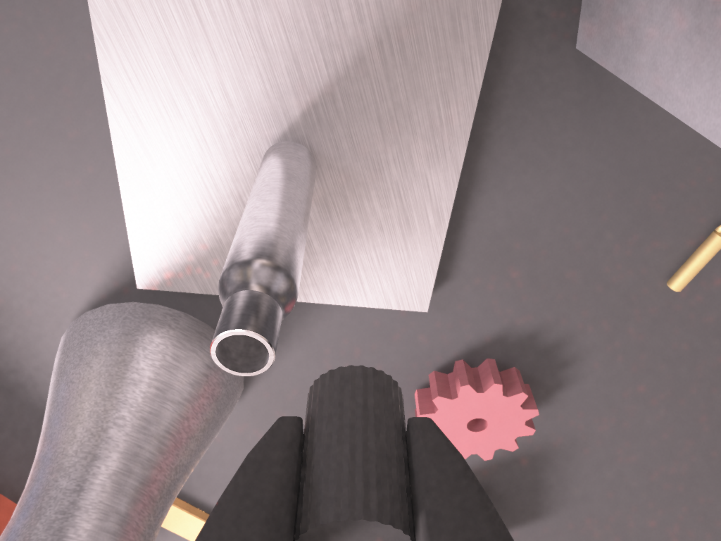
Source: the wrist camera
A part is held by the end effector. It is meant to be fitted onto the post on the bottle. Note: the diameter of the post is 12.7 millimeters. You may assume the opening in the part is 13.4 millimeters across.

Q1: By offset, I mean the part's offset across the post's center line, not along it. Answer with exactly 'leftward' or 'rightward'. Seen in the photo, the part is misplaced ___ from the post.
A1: rightward
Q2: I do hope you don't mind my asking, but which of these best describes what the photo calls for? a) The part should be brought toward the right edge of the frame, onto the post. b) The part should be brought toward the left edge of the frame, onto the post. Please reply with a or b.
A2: b
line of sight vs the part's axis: 49°
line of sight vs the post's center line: 46°
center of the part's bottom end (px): [355, 398]
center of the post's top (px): [242, 354]
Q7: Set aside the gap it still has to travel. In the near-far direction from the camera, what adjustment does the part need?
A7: Move it nearer the camera.
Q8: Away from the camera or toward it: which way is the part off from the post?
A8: away
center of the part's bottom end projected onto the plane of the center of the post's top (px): [355, 370]
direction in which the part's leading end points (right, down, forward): [0.00, -0.58, 0.81]
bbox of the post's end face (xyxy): [209, 330, 274, 377]
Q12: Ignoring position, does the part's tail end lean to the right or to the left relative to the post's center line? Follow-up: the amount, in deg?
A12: 0°
